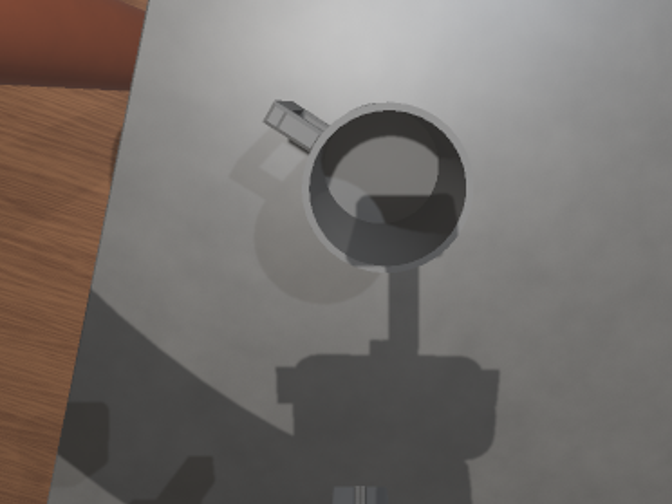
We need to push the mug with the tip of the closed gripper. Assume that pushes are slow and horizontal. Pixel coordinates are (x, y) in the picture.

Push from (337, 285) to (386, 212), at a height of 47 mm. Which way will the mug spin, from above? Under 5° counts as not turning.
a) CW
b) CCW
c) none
b
